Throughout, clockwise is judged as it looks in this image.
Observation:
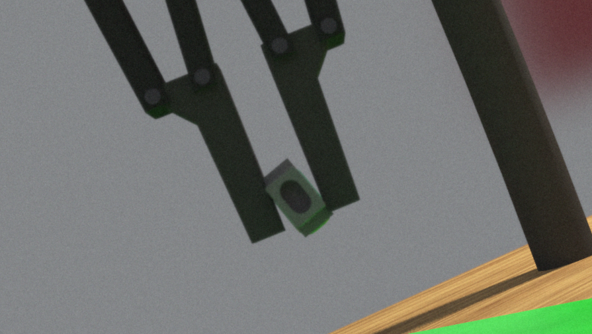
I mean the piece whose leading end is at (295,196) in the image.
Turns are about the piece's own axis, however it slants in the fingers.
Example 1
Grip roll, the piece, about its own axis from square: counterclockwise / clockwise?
Counterclockwise
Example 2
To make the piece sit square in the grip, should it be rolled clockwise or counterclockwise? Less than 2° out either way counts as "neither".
Clockwise
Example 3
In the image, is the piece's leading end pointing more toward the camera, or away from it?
Toward
